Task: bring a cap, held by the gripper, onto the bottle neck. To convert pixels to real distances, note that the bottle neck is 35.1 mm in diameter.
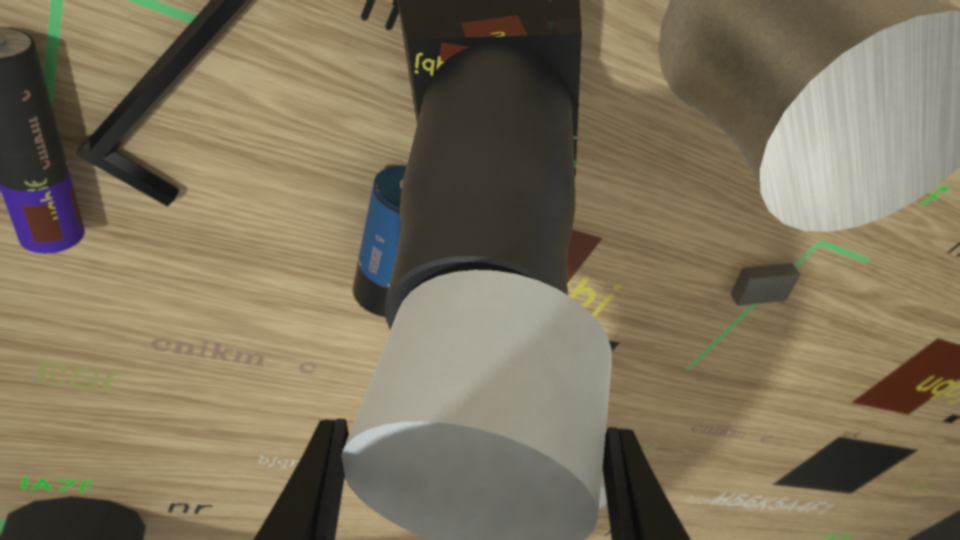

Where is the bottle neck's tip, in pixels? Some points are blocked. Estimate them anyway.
(475, 324)
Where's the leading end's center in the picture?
(501, 347)
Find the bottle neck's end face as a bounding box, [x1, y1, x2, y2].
[387, 262, 564, 375]
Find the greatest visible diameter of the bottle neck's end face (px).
176
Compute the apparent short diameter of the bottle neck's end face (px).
113
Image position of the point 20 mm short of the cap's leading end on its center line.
(479, 440)
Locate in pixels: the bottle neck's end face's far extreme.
(472, 375)
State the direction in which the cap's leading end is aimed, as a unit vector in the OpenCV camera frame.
[0.21, -0.69, 0.69]
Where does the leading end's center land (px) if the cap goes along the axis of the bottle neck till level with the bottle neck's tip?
(502, 330)
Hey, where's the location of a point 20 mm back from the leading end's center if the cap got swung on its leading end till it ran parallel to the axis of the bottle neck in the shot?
(494, 443)
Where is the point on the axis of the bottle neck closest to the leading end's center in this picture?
(474, 340)
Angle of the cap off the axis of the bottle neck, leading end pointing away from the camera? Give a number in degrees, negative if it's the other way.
0
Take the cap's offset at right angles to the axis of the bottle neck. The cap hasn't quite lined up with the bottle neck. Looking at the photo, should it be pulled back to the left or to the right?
It should be pulled back to the left.
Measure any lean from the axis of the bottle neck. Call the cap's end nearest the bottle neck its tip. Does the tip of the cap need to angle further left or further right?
Further left
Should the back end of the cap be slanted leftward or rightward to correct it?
It should be slanted rightward.
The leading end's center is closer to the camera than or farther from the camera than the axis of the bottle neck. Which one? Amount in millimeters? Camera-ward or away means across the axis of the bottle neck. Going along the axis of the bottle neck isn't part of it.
1.3 mm farther
